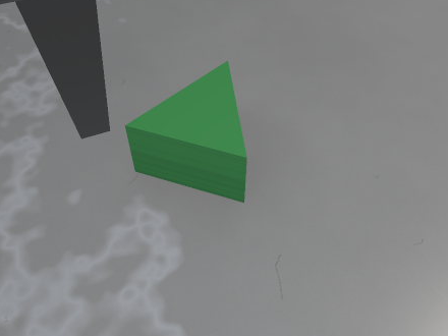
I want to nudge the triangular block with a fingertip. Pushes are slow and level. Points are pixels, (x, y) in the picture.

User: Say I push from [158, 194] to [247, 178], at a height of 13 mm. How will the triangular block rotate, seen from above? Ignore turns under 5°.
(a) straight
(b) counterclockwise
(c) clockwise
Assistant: b
